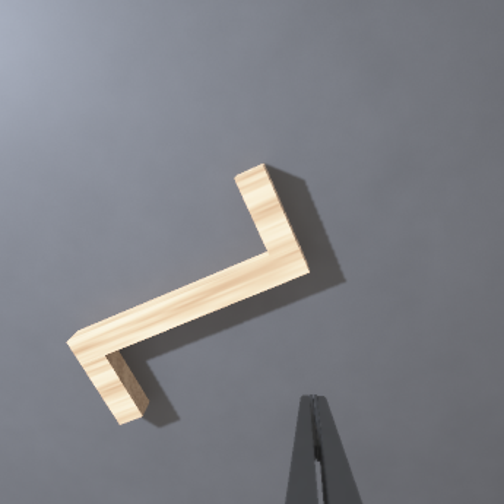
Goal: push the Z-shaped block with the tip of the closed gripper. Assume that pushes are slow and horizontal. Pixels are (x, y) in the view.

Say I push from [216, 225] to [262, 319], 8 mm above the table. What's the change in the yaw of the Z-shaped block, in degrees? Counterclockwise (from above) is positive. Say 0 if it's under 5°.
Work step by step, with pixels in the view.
In the view, it goes mostly down.
The center of mass is at [186, 303].
The push's line passes right of the center of mass.
Pushing down, right of the center of mass, turns it clockwise.
Answer: -24
